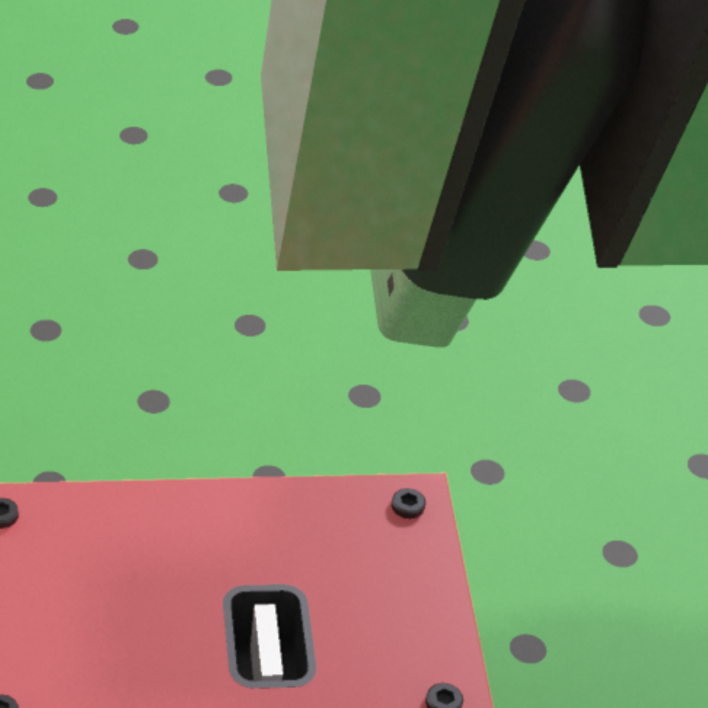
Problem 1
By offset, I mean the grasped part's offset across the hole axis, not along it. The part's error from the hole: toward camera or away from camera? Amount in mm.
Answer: Away from camera, 11.2 mm.
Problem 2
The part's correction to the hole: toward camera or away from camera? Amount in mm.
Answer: Toward camera, 11.2 mm.
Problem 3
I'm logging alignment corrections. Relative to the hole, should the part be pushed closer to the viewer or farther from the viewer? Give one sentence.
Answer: It should be pushed closer to the viewer.
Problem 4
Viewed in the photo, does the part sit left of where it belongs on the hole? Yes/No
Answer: No
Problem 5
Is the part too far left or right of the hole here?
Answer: right
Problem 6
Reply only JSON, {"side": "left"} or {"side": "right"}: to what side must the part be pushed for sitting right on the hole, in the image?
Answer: {"side": "left"}
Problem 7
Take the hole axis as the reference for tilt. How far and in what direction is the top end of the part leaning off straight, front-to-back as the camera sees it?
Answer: 3° toward the camera
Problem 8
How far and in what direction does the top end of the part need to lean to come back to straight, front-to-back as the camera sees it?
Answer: 3° away from the camera
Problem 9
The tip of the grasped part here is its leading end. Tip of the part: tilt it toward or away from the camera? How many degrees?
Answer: Toward, 3°
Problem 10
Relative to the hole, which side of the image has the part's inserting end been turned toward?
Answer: Left
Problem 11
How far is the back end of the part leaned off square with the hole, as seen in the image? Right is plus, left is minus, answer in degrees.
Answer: 14°
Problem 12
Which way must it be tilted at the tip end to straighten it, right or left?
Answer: right
